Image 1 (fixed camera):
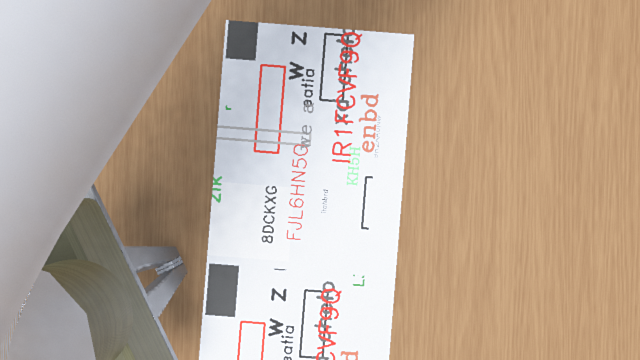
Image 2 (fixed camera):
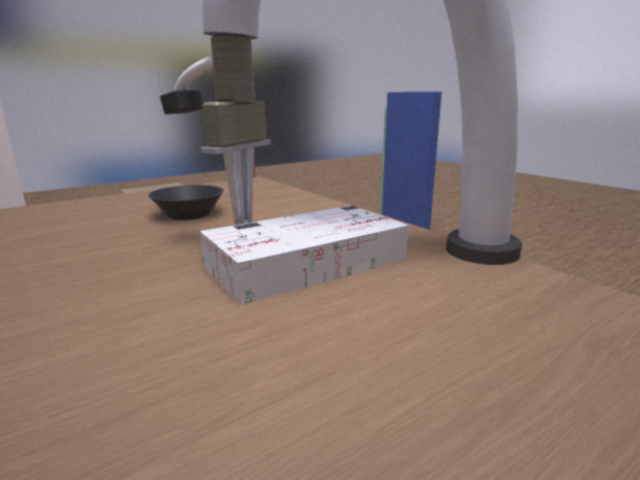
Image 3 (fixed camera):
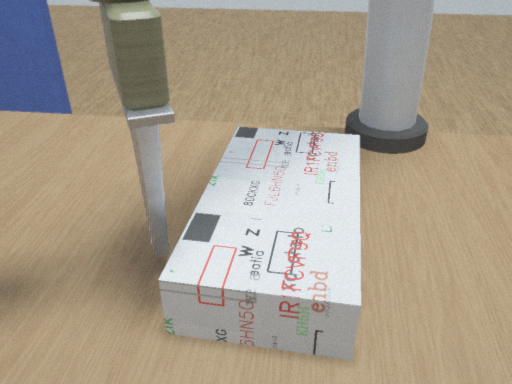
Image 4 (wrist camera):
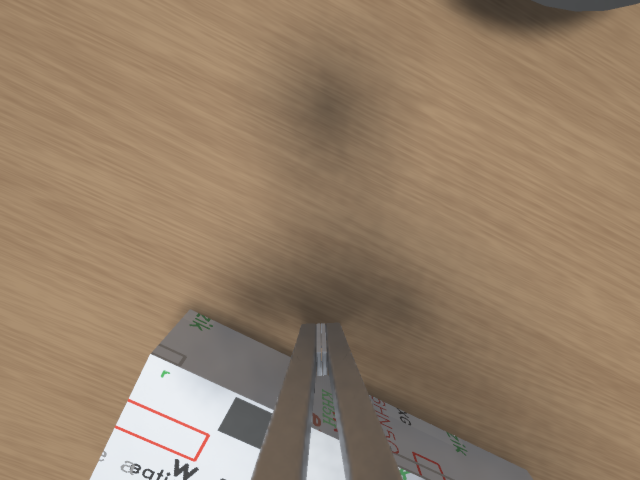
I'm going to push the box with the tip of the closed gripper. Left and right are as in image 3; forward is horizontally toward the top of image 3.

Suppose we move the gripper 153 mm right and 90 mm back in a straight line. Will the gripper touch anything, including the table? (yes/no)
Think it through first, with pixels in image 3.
Path of the gripper's tip: [160, 248] to [402, 348]
Height above the table: 13 mm to 13 mm
After 16 mm, a finger hits the box at [185, 228].
Answer: yes
